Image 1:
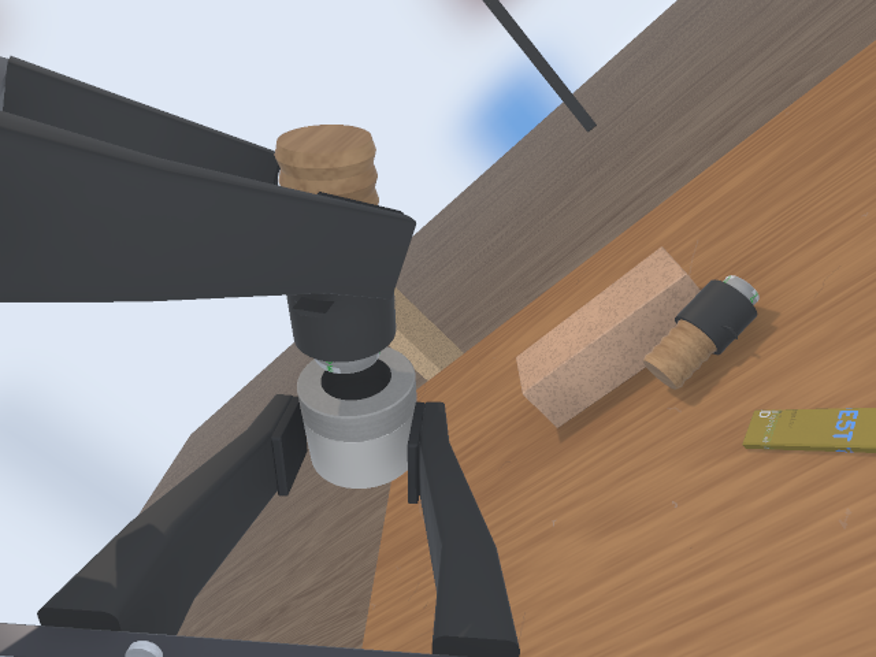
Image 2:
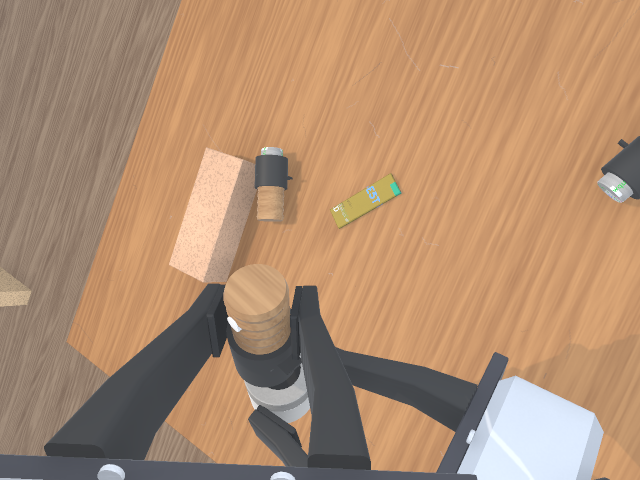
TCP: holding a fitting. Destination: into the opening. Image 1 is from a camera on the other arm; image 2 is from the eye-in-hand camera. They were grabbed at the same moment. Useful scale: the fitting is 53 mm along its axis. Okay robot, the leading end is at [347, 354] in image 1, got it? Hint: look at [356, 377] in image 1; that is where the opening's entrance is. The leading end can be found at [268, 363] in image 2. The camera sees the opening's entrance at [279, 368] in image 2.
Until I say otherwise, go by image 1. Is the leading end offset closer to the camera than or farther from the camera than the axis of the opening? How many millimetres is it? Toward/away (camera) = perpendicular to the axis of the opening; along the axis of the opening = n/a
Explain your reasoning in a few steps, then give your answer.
Image 1: leading end at [347, 354], opening at [356, 377]
Image 2: leading end at [268, 363], opening at [279, 368]
Let g be the gap along the axis, d the offset away from image 1's camera, and s the offset to the right in image 1
s ≈ -1.3 mm
In image 1 it looks 6.0 mm out along the axis: 0.79 g + 0.62 d = 6.0
In image 2 it looks -4.0 mm across the axis (right is positive): -0.85 d + 0.53 s = -4.0
Solving: g = 4.5 mm, d = 3.9 mm
Answer: Farther, 3.9 mm

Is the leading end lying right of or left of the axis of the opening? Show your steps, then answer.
Leading end at [347, 354], opening at [356, 377]
Gap along the axis ≈ 4.5 mm
Pushed straight in, it lands at [349, 368]
Its miss has a component of 5.3 px left
Scale that way ≈ 4.06 px/mm
Offset = 5.3 / 4.06 = 1.3 mm
Answer: Left

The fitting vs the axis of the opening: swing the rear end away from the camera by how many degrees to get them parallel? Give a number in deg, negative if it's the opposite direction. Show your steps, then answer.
Leading end at [347, 354]
50 mm back along its center line: [326, 154]
If it were straight, that would be at [319, 154]
The difference has a component of 0.5 px closer to the camera
At about 1.58 px/mm, that's 0.5 / 1.58 = 0.3 mm
Its rear end leans asin(0.3 / 50) = 0° that way
Answer: 0

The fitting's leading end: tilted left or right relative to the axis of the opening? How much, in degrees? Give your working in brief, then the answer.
Leading end at [347, 354]
50 mm back along its center line: [326, 154]
If it were straight, that would be at [319, 154]
The difference has a component of 6.5 px right
At about 5.03 px/mm, that's 6.5 / 5.03 = 1.3 mm
Its rear end leans asin(1.3 / 50) = 1° that way, so its leading end points left
Answer: Left, 1°
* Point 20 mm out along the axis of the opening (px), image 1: [347, 308]
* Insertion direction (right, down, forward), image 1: [0.03, 0.83, 0.56]
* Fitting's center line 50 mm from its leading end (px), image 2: [256, 294]
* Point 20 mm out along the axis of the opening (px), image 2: [275, 346]
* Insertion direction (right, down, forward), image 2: [0.00, 0.63, 0.78]
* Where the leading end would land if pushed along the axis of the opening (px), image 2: [268, 368]
